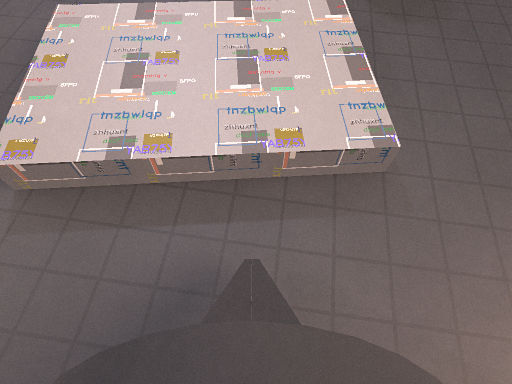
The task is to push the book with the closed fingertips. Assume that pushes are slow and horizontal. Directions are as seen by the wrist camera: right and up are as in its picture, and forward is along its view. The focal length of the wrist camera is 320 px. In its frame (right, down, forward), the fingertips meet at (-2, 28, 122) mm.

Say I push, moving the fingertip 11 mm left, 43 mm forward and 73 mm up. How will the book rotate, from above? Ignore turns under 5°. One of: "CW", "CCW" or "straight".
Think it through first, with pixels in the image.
The push goes from (252, 264) to (232, 104).
In the image, it goes mostly up.
The center of mass is at (204, 79). Projected to the push's height, it's at (203, 74).
The push's line passes right of the center of mass.
Pushing up, right of the center of mass, turns it counterclockwise.
Answer: CCW

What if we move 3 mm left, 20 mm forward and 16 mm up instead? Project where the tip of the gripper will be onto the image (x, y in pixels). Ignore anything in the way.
(246, 218)

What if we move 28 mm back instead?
(250, 285)
